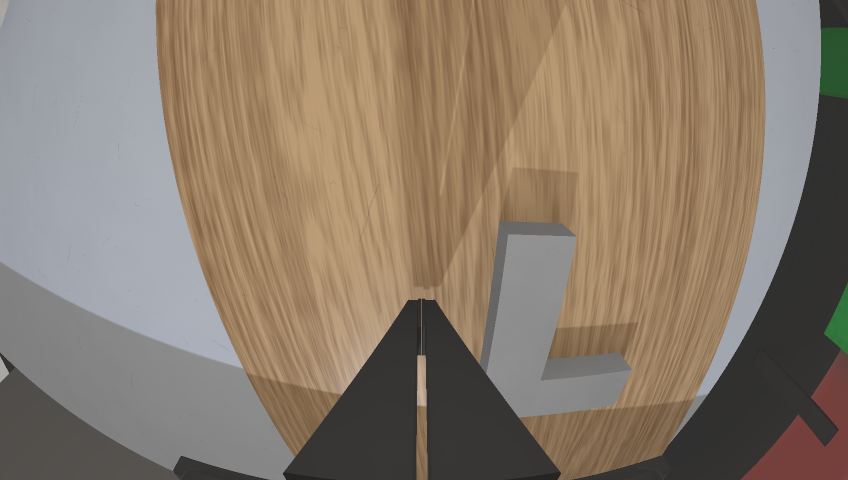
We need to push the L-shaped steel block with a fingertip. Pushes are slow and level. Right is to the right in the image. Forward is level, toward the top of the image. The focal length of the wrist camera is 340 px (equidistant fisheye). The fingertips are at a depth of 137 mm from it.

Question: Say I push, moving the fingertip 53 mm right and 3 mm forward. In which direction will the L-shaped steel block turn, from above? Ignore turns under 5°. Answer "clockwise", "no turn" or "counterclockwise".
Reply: clockwise
